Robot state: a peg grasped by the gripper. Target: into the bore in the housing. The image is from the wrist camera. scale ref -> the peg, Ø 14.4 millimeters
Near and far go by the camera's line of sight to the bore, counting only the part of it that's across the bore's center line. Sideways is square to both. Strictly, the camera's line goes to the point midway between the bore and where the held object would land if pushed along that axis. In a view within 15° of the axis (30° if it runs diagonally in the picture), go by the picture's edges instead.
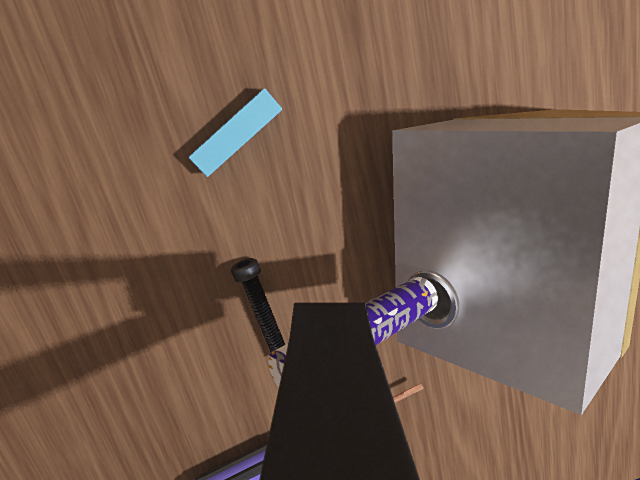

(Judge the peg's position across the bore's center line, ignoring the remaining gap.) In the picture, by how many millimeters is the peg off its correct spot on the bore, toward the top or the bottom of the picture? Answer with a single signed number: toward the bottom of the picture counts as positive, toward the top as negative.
-3.6 mm
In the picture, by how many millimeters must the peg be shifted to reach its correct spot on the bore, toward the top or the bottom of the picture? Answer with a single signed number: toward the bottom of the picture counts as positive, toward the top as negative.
+3.6 mm
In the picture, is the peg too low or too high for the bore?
It's too high in the picture.
